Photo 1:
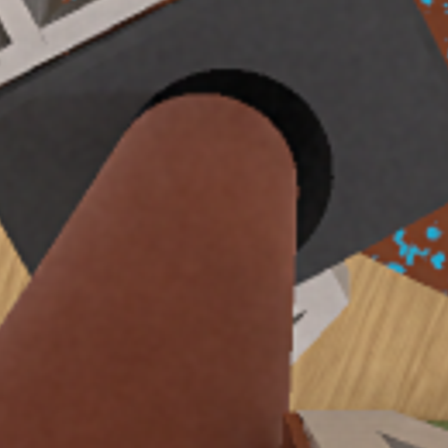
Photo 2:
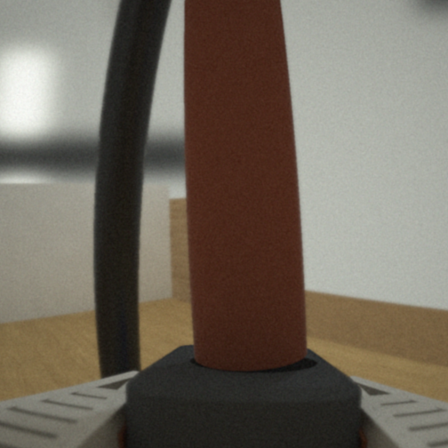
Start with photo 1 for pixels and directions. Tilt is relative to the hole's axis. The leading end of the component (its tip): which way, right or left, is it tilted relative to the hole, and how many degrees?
Right, 8°
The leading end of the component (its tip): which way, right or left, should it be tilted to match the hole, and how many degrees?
Left, 8°
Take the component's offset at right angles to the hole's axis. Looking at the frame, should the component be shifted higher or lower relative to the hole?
Higher
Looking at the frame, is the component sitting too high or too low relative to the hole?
Too low
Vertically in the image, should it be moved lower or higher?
Higher
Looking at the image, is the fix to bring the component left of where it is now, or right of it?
The fix is to bring it right.
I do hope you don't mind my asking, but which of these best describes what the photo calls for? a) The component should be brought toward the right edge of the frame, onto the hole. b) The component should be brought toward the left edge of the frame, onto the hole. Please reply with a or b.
a
